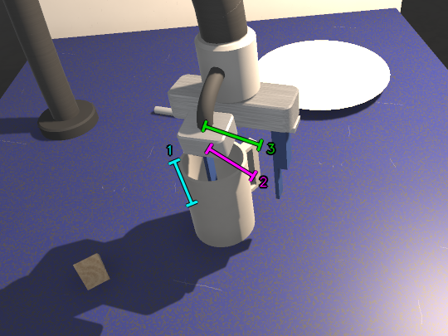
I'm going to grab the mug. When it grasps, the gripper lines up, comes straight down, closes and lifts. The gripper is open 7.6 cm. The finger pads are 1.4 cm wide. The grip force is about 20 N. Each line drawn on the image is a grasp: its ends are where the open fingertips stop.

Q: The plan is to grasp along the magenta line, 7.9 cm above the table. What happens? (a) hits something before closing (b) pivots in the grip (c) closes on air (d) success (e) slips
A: d
